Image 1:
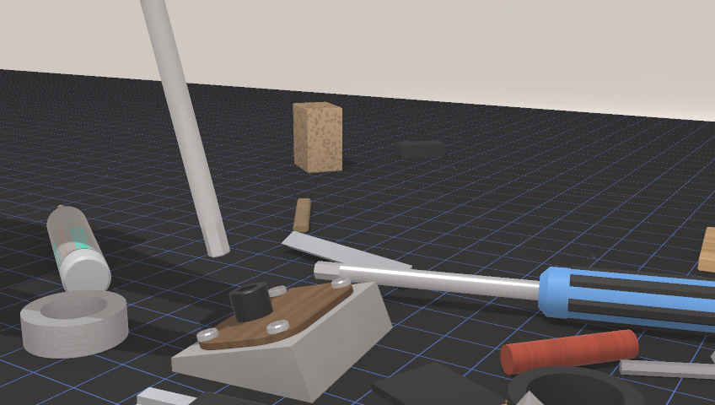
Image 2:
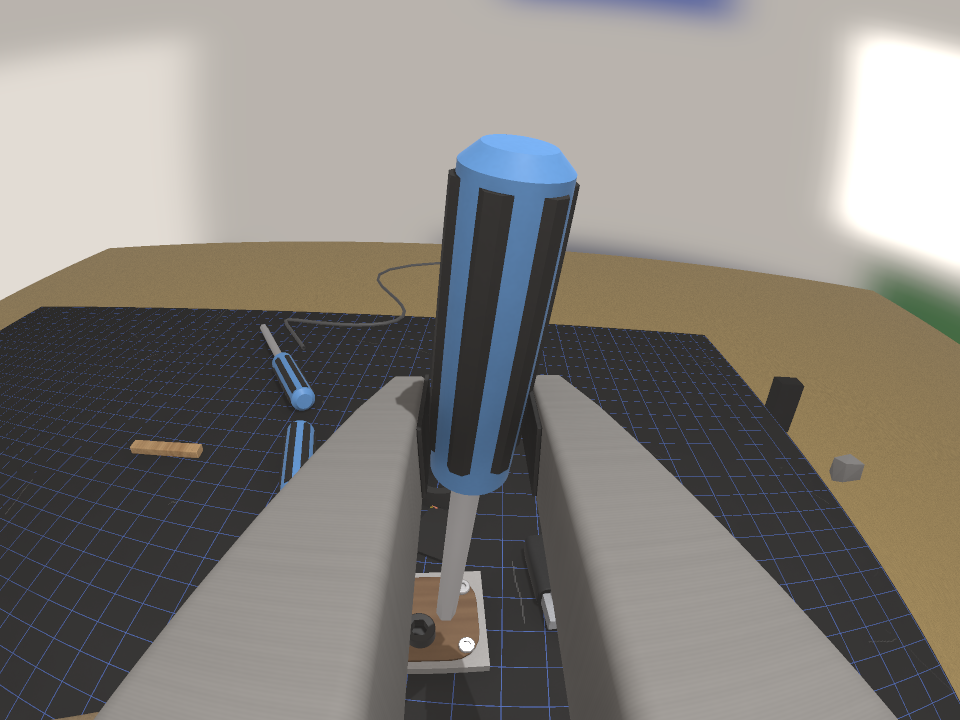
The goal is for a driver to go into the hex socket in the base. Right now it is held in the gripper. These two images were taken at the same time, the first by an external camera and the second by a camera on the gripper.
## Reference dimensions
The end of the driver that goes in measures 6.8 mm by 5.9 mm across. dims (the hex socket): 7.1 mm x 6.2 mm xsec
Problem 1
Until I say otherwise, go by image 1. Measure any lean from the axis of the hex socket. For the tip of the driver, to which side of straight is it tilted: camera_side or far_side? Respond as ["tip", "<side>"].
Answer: ["tip", "far_side"]
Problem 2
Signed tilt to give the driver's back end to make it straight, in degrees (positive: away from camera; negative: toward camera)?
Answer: +4.0°
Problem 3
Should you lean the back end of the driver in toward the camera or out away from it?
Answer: away
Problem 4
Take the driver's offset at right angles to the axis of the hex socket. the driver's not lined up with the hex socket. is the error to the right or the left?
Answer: to the left
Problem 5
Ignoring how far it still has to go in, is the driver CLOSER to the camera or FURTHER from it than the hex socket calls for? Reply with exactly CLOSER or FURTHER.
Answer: CLOSER
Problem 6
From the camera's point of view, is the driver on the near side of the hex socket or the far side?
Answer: The near side.
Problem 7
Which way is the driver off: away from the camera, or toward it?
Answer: toward
